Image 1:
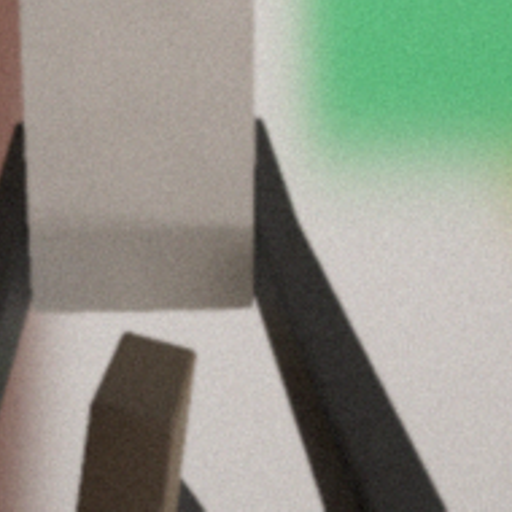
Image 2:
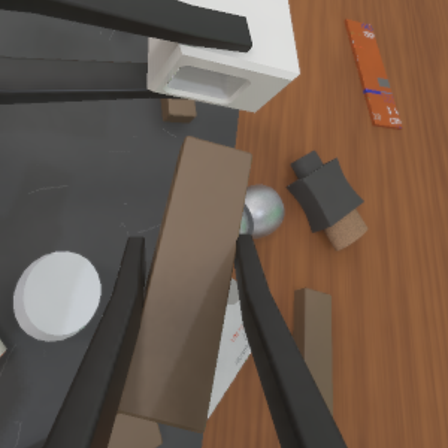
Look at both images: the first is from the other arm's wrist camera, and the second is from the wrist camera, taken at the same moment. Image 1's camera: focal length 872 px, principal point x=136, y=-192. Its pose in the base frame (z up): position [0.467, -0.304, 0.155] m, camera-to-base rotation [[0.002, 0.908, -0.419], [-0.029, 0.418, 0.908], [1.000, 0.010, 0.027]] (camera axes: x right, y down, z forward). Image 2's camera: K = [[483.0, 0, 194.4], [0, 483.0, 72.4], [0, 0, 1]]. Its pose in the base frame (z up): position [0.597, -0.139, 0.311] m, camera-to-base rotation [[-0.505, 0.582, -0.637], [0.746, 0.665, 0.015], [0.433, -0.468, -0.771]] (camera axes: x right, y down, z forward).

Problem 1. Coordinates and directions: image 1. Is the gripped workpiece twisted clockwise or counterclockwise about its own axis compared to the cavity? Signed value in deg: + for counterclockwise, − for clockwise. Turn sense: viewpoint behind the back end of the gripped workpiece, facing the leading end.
14.3

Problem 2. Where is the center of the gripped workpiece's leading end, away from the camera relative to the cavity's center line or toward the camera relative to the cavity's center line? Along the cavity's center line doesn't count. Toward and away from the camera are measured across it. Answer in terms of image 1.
Away

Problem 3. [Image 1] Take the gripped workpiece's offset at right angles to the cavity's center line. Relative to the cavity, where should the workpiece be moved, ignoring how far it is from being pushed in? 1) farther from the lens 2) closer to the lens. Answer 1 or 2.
2

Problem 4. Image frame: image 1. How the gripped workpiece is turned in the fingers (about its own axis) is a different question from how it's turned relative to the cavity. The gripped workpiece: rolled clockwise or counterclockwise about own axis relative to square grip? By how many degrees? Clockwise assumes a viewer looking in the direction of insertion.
Clockwise, 9.5°

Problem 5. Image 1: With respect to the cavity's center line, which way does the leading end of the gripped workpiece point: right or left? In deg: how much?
Right, 8.8°

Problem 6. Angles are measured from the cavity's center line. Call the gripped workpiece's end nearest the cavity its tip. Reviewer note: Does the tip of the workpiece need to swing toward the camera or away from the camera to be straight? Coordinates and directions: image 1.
The tip needs to swing 11.3° toward the camera.

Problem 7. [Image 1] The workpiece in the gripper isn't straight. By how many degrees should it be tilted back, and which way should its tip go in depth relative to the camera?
11.3°, tip toward the camera
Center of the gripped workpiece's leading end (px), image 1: x=147, y=373
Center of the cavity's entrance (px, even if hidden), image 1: x=129, y=237
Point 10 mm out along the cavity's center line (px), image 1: x=130, y=286
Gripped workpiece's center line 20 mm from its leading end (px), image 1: x=132, y=481
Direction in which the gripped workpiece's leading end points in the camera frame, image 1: [0.14, -0.99, 0.02]
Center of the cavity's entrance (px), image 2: x=206, y=86
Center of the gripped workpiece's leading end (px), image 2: x=215, y=150
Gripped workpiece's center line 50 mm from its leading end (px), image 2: x=184, y=294
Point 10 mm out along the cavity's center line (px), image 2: x=207, y=107
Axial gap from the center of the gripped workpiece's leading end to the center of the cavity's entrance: 29.2 mm
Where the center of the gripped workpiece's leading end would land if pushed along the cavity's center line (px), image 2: x=212, y=83
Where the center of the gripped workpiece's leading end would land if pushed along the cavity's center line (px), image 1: x=144, y=233
